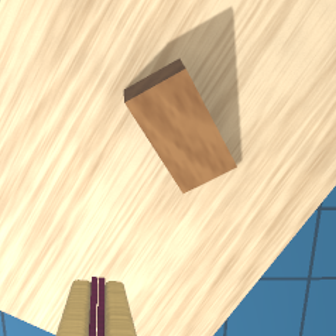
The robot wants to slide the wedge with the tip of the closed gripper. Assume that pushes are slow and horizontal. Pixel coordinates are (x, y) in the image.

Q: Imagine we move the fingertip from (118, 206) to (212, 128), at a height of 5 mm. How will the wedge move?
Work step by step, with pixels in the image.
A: In the image, it goes mostly right.
The center of mass is at (175, 119).
The push's line passes below the center of mass.
Pushing right, below the center of mass, turns it counterclockwise.
Answer: It slides, and turns counterclockwise by about 55° (seen from above).
